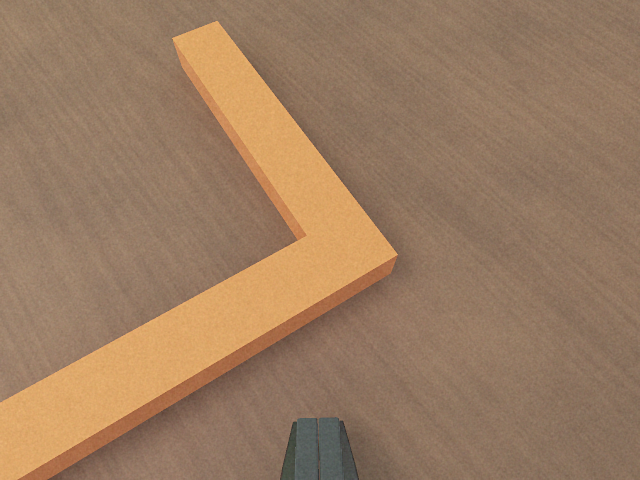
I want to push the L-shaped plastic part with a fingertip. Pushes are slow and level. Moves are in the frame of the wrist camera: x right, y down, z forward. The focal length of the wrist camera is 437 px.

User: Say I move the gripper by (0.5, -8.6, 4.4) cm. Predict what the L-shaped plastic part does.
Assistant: It slides, and turns counterclockwise by about 25° (seen from above).

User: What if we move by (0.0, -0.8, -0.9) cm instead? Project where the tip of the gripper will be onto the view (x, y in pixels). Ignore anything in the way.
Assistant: (318, 427)
